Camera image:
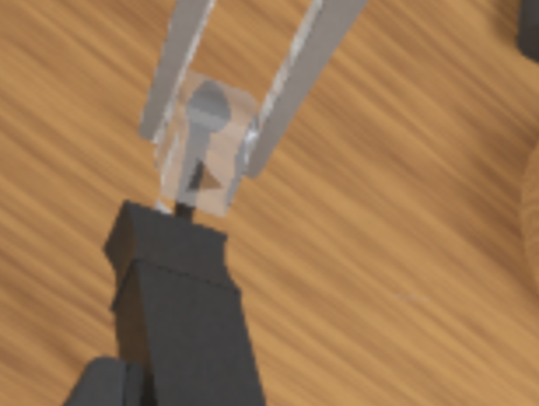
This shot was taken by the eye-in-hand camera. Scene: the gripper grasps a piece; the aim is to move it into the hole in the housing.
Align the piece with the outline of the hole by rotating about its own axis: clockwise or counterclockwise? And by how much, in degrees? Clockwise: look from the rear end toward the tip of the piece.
3° counterclockwise
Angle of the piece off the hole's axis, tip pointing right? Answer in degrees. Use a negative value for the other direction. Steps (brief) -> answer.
Tip at (161, 218)
30 mm back along its center line: (183, 342)
If it were straight, that would be at (145, 344)
The difference has a component of 37.8 px right
At about 8.07 px/mm, that's 37.8 / 8.07 = 4.7 mm
Its rear end leans asin(4.7 / 30) = 9° that way, so its tip points left
Final answer: -9
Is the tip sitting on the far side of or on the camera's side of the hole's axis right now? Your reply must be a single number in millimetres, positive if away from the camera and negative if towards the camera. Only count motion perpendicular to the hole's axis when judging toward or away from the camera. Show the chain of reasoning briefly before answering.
Tip at (161, 218), hole at (202, 179)
Gap along the axis ≈ 27.8 mm
Pushed straight in, it lands at (172, 126)
Its miss has a component of 49.0 px towards the camera
Scale that way ≈ 5.69 px/mm
Offset = 49.0 / 5.69 = 8.6 mm
Final answer: -8.6
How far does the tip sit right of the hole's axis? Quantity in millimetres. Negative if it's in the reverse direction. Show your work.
Tip at (161, 218), hole at (202, 179)
Gap along the axis ≈ 27.8 mm
Pushed straight in, it lands at (172, 126)
Its miss has a component of 35.3 px left
Scale that way ≈ 6.22 px/mm
Offset = 35.3 / 6.22 = 5.7 mm
Final answer: -5.7
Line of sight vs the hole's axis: 29°
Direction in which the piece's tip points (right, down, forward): [-0.14, -0.68, 0.71]
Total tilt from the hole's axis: 9°
